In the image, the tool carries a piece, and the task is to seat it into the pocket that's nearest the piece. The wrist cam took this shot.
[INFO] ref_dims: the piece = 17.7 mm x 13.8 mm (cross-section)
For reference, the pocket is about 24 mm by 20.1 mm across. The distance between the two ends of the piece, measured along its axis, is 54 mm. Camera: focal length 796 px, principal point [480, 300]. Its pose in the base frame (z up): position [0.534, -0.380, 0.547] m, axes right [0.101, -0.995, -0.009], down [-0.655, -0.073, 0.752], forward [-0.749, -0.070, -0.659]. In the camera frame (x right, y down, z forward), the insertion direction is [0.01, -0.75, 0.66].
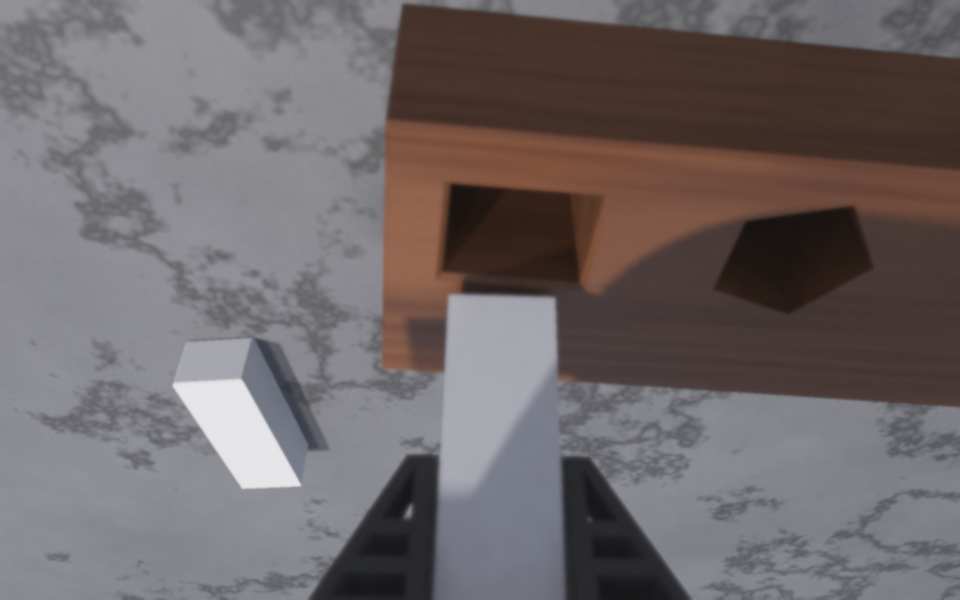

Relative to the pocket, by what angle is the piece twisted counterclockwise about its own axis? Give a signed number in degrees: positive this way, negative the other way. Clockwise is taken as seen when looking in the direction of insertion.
5
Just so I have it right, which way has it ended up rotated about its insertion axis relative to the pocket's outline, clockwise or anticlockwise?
Anticlockwise
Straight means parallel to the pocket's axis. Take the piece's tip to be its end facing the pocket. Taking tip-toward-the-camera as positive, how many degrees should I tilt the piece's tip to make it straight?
-9 degrees
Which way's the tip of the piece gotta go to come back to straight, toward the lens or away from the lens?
Away
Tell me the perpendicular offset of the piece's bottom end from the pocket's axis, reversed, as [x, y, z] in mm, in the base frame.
[15.7, -1.3, 0.0]
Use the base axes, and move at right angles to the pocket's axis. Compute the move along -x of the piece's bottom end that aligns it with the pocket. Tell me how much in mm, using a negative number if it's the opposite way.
-15.7
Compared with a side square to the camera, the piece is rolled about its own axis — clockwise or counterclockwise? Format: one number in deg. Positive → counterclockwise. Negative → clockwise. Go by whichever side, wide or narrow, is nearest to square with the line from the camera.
-2
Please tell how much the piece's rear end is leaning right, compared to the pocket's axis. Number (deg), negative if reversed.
-1
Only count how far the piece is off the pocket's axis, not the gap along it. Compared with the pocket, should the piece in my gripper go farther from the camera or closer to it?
It should go closer to the camera.
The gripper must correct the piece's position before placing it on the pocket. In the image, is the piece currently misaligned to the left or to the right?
To the left
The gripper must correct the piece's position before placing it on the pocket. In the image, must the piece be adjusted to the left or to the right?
To the right
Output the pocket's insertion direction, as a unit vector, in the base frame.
[0.00, 0.00, -1.00]
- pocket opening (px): [519, 240]
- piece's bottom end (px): [500, 315]
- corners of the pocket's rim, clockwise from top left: [450, 186], [605, 199], [580, 286], [441, 276]
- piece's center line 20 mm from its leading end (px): [499, 421]
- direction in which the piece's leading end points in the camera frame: [0.02, -0.84, 0.54]
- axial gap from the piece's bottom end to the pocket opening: 3.0 mm
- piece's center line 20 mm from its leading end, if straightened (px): [501, 412]
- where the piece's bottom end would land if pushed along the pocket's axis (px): [500, 302]
